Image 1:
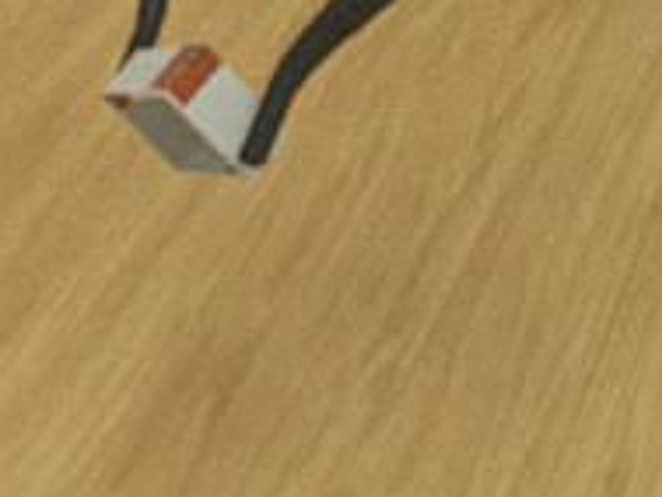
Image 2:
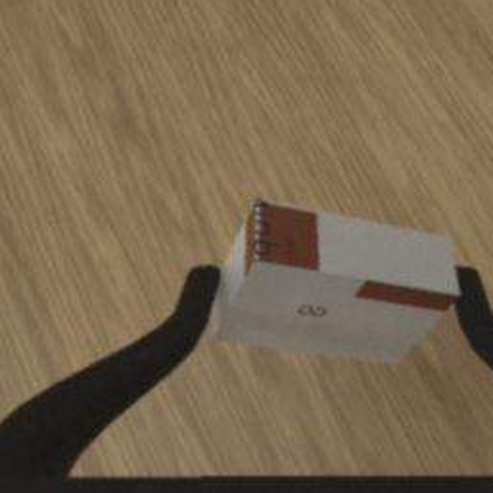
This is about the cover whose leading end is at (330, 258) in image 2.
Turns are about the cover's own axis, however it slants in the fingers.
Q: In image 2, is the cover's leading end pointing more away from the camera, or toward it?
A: away

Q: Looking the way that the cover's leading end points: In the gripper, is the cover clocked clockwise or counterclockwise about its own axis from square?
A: clockwise

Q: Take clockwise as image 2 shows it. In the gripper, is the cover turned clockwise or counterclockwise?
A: clockwise
